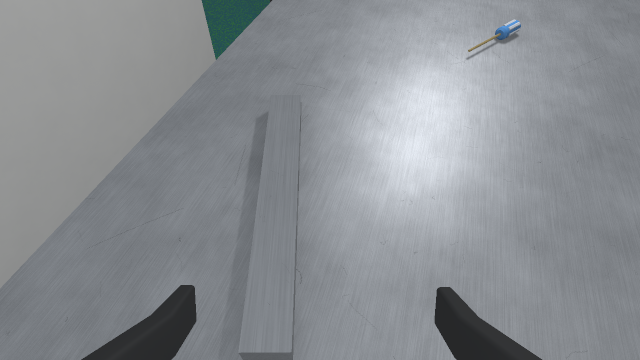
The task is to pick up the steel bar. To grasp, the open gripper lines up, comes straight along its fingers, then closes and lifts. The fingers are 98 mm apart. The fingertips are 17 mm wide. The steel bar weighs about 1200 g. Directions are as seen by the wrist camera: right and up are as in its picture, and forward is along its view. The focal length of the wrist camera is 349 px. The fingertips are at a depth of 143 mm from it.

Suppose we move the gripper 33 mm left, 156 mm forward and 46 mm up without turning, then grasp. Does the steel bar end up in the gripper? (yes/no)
yes

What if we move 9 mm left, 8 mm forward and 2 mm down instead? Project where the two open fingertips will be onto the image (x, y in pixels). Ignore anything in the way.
(181, 301) and (408, 303)

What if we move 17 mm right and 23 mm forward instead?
(249, 286) and (455, 288)
